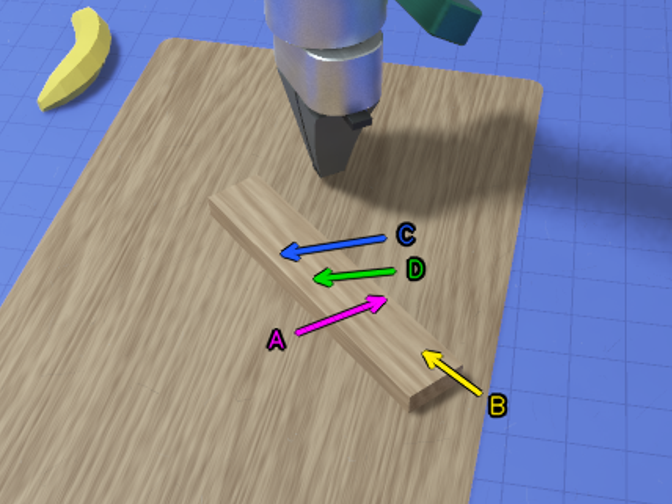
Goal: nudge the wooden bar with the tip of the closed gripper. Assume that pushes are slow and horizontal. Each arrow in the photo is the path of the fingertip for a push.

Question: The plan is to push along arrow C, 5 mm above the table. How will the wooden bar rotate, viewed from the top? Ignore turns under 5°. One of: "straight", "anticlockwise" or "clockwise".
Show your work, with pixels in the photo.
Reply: The push goes from (383, 238) to (283, 253).
In the photo, it goes mostly left.
The center of mass is at (325, 283).
The push's line passes above the center of mass.
Pushing left, above the center of mass, turns it counterclockwise.
Answer: anticlockwise
